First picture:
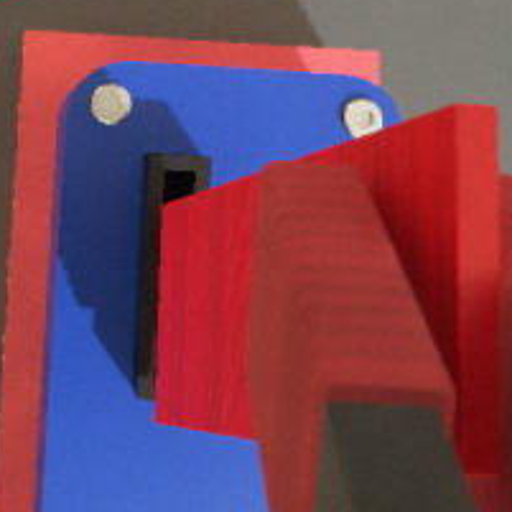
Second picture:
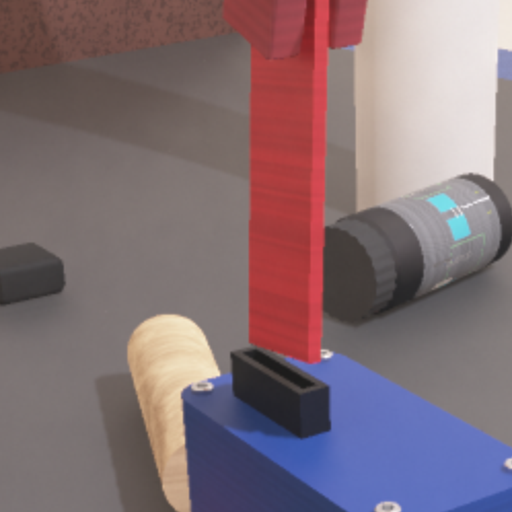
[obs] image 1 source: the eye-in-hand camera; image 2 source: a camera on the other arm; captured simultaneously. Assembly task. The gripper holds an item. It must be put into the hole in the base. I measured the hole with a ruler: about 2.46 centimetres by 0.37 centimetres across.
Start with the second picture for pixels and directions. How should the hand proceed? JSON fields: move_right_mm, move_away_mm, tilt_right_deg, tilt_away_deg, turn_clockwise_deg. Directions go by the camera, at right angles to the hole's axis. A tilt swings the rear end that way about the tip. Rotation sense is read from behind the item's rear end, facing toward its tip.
{"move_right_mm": -1.2, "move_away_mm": 3.5, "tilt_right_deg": -3, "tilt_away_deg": -11, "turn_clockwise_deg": 0}
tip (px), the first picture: (170, 312)
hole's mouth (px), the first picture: (175, 276)
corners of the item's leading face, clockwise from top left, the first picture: (161, 205), (186, 207), (180, 424), (154, 423)
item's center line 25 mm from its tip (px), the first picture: (231, 307)
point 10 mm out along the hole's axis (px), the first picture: (183, 284)
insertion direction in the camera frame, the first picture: [-0.06, 0.17, 0.98]
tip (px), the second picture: (283, 352)
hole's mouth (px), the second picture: (278, 368)
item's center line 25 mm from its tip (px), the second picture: (285, 232)
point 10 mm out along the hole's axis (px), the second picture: (276, 324)
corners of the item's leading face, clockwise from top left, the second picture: (248, 343), (260, 342), (320, 362), (308, 364)
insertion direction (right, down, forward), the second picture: [-0.01, 0.89, 0.46]
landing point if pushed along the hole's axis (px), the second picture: (284, 374)
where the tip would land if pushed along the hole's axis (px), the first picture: (166, 308)
